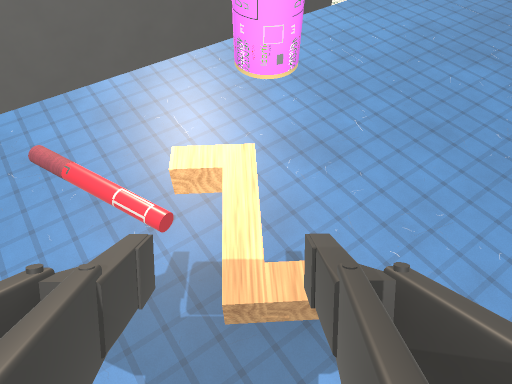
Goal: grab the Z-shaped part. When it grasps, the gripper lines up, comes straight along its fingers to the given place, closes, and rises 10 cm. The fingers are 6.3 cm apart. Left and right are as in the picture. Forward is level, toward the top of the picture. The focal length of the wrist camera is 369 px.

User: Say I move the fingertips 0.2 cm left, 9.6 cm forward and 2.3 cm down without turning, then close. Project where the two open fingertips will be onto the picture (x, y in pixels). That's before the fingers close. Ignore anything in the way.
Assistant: (186, 147) and (284, 147)

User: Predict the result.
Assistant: The fingers miss it, and close on air.

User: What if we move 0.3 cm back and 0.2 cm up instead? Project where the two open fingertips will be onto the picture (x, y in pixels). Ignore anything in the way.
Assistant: (151, 265) and (305, 264)

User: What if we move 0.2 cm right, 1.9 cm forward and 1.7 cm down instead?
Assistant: (173, 245) and (302, 244)

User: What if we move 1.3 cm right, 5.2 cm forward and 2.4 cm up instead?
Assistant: (190, 135) and (327, 135)

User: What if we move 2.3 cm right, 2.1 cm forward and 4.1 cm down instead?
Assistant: (219, 266) and (335, 266)
